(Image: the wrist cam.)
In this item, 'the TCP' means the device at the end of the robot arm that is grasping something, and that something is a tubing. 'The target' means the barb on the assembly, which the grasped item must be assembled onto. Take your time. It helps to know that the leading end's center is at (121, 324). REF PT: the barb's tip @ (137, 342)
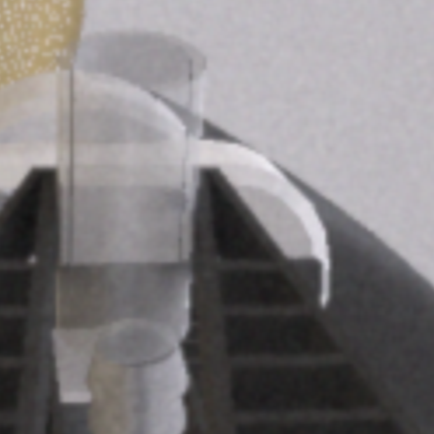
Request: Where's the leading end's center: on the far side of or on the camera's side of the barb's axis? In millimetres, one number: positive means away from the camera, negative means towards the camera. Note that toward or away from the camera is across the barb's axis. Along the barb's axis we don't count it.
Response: -1.2
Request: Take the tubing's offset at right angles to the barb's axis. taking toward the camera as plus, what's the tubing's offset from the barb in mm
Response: +1.2 mm
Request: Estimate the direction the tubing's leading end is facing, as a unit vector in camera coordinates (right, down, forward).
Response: [-0.04, 0.90, 0.43]
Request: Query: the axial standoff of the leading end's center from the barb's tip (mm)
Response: 3.7 mm
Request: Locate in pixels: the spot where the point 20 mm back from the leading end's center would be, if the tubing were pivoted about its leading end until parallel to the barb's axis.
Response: (121, 186)
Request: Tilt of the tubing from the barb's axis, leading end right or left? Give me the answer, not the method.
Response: Left
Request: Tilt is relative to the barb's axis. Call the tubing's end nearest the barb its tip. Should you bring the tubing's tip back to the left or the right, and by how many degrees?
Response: The right, 2°
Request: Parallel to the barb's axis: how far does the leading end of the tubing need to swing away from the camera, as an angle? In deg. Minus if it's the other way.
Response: 0
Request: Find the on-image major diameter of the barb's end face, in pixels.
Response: 80 px
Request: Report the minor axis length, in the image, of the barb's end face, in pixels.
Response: 49 px
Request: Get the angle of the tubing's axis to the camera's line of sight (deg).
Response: 53°
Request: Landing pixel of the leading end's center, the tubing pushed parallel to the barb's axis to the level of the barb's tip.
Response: (121, 347)
